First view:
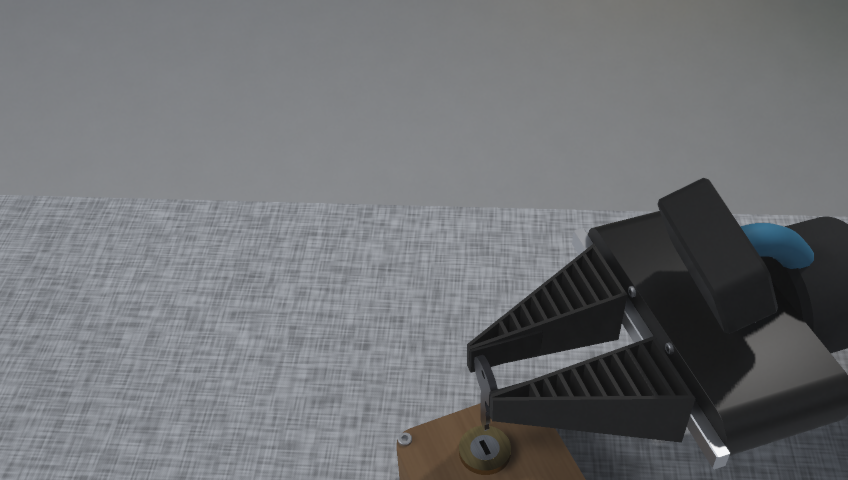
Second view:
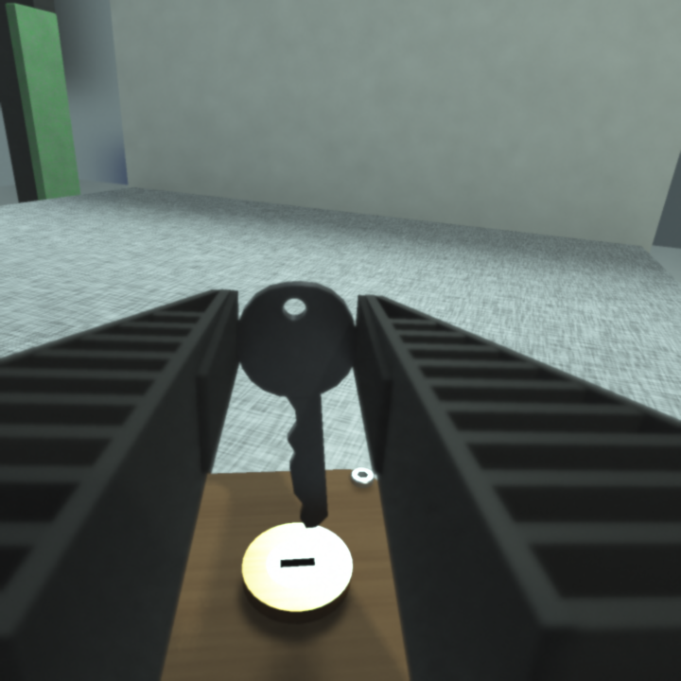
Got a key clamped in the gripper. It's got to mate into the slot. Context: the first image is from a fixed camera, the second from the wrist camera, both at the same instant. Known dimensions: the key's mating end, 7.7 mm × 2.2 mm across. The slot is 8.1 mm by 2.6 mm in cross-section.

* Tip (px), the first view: (485, 428)
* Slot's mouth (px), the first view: (484, 447)
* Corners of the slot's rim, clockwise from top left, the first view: (478, 441), (483, 439), (491, 453), (485, 455)
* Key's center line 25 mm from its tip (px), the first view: (486, 401)
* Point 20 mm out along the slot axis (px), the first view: (485, 423)
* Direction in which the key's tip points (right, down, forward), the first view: [0.04, 0.63, 0.78]
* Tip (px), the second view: (310, 525)
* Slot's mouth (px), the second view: (297, 562)
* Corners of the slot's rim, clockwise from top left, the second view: (279, 559), (315, 557), (316, 566), (279, 568)
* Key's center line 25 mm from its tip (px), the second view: (303, 423)
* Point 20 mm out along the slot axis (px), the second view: (300, 491)
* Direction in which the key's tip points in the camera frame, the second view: [0.04, 0.93, 0.36]
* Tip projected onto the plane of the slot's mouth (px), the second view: (308, 566)
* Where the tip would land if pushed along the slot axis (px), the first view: (485, 442)
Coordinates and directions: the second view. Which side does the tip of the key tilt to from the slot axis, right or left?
Right
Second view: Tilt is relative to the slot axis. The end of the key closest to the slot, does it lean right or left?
It leans right.
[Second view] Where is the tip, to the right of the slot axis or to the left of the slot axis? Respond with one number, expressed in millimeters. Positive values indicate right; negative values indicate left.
3
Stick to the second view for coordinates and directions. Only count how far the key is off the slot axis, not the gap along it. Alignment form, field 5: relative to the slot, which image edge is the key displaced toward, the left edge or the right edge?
Right edge
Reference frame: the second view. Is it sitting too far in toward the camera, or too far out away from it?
Too far in toward the camera
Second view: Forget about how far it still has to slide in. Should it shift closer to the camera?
No
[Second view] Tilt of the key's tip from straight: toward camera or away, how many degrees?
Toward, 2°
